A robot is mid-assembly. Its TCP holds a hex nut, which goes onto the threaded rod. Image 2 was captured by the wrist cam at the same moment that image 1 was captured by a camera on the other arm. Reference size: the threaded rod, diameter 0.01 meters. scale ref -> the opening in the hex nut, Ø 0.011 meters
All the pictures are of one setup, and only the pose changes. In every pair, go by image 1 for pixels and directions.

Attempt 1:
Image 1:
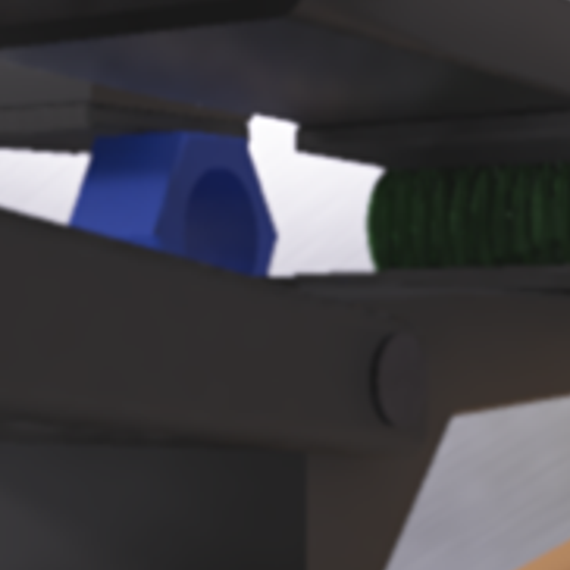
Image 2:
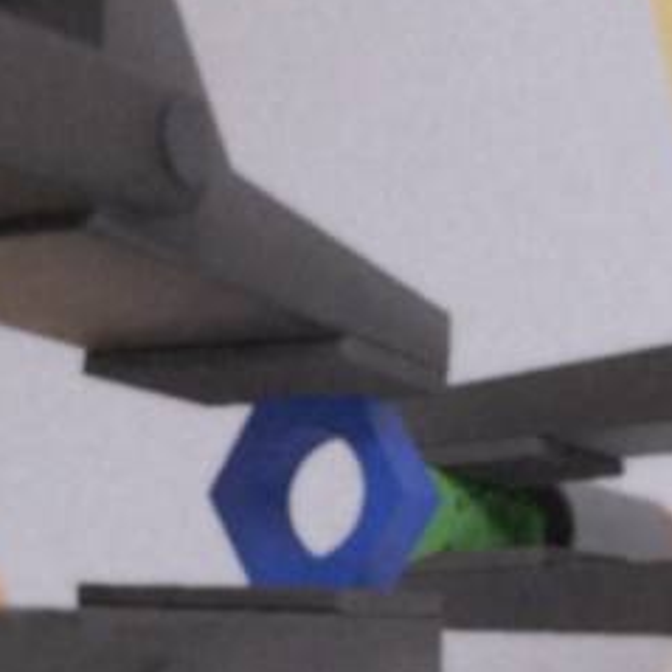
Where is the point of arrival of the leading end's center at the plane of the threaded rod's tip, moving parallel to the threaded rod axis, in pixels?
(389, 229)
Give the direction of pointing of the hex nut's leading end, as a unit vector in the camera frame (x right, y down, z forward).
[0.93, 0.00, -0.37]

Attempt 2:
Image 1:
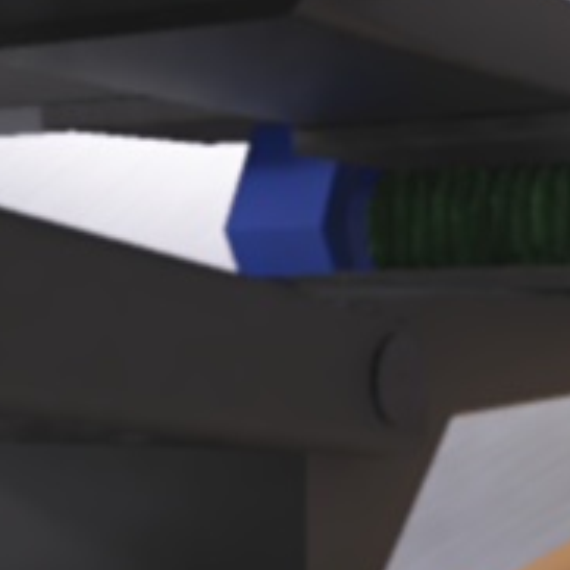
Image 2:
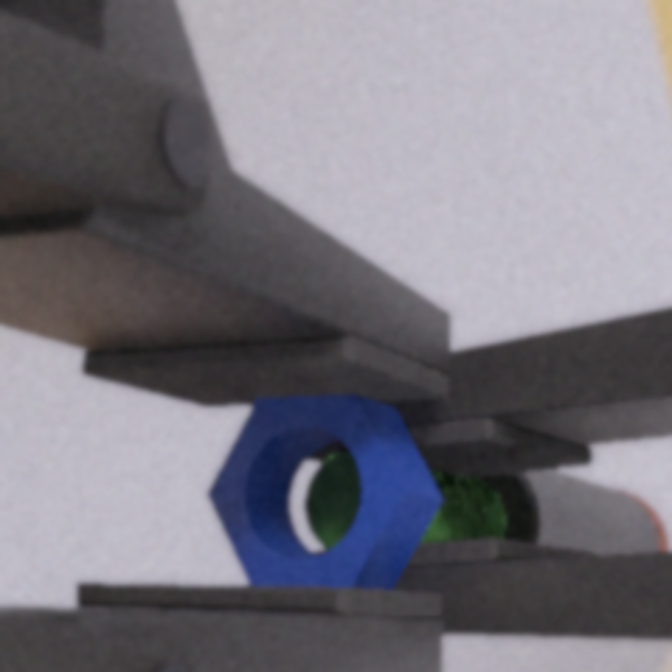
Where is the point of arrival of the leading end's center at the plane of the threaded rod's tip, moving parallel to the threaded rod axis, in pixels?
(392, 227)
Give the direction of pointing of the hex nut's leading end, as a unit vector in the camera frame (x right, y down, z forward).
[0.93, 0.00, -0.37]

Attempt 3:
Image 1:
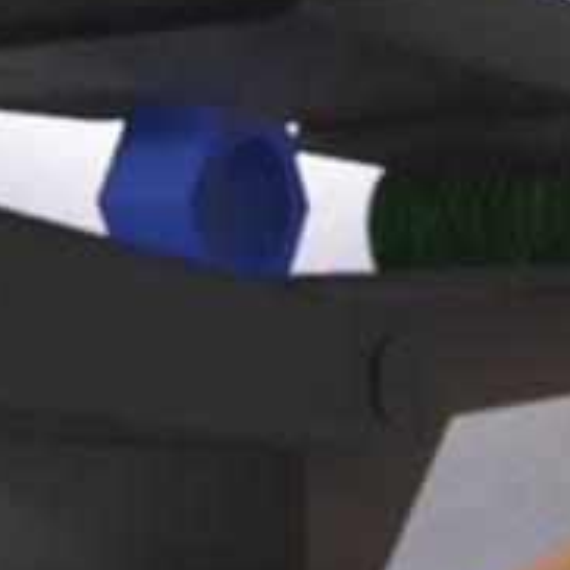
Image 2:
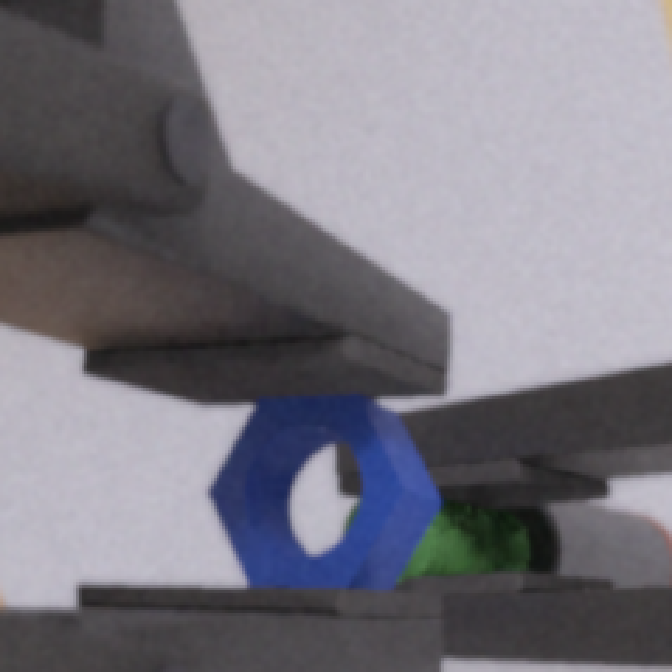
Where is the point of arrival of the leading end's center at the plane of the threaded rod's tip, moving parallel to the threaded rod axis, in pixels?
(384, 199)
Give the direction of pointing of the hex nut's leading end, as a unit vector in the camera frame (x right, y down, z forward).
[0.93, 0.05, -0.36]

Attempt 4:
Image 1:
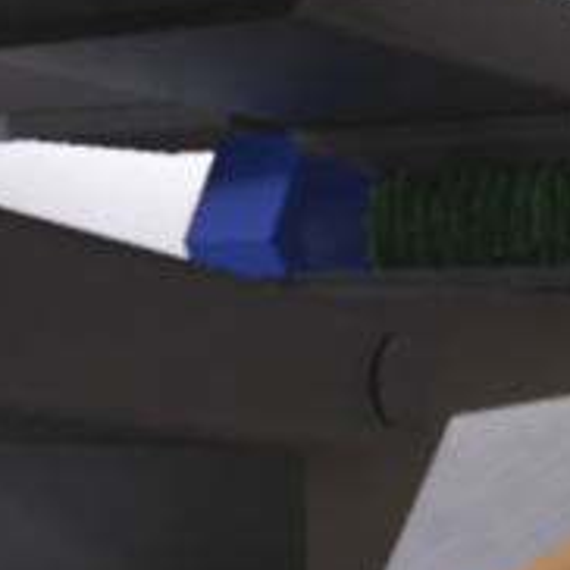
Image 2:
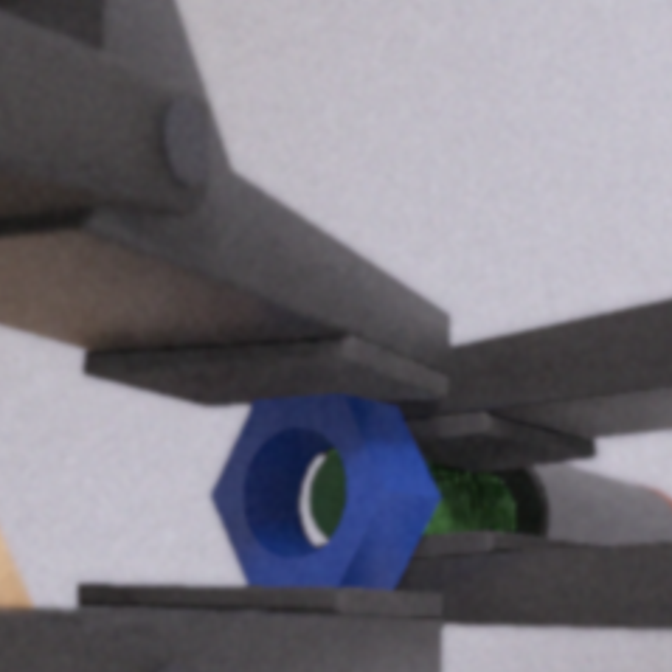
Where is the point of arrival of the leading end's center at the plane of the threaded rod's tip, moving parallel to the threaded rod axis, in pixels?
(382, 237)
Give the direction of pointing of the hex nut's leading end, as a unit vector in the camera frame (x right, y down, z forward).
[0.87, 0.00, -0.48]

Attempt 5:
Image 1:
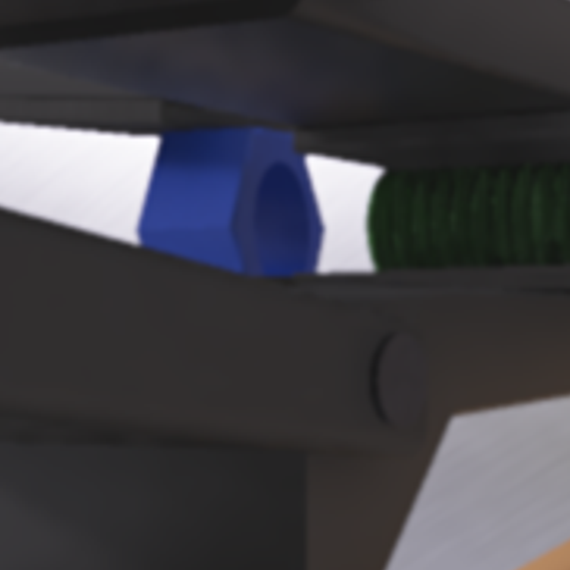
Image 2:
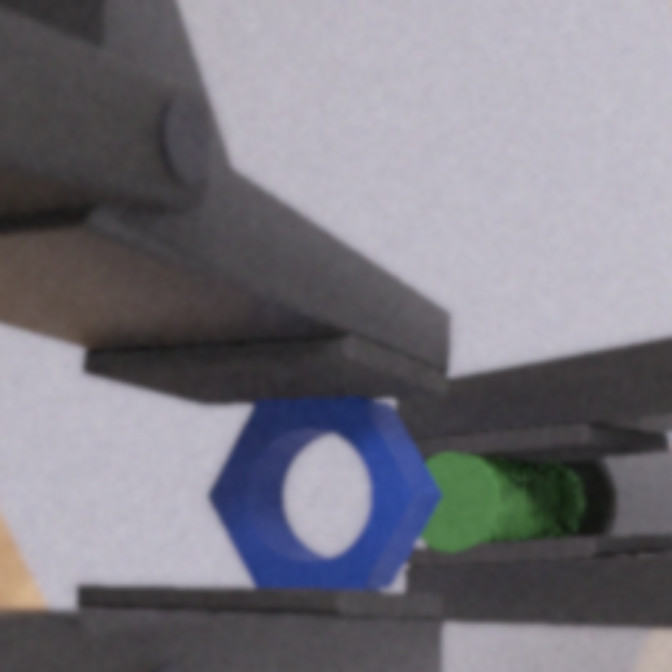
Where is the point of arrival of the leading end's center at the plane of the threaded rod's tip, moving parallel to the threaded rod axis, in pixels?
(422, 222)
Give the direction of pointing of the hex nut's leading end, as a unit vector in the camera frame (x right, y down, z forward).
[0.96, -0.01, -0.28]
